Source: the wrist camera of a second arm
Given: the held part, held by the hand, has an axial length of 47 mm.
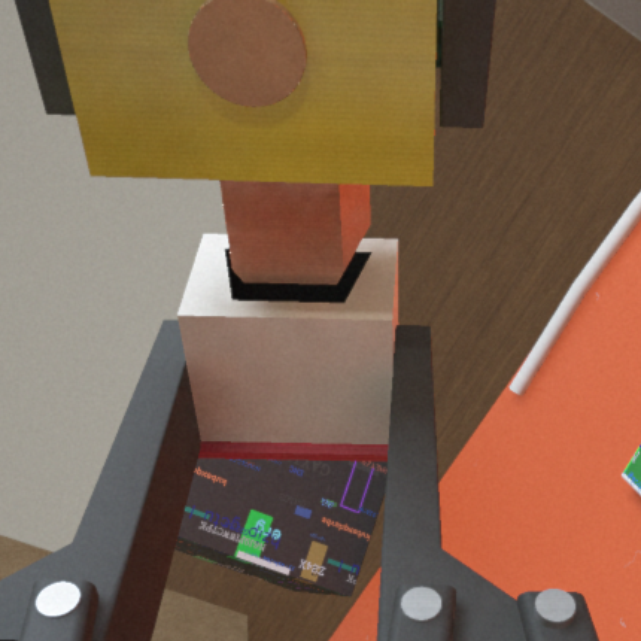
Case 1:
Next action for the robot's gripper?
It's lined up and straight, so push it straight in.
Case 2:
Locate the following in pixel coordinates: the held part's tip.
(294, 262)
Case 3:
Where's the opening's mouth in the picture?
(293, 275)
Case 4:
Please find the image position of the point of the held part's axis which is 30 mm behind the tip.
(276, 62)
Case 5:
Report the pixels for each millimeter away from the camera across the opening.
3.9
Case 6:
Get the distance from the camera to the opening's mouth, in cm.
15.3 cm
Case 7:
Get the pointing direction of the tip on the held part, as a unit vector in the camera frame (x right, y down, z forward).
[-0.04, 0.74, 0.67]
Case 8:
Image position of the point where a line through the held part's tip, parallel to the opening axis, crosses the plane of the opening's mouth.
(295, 274)
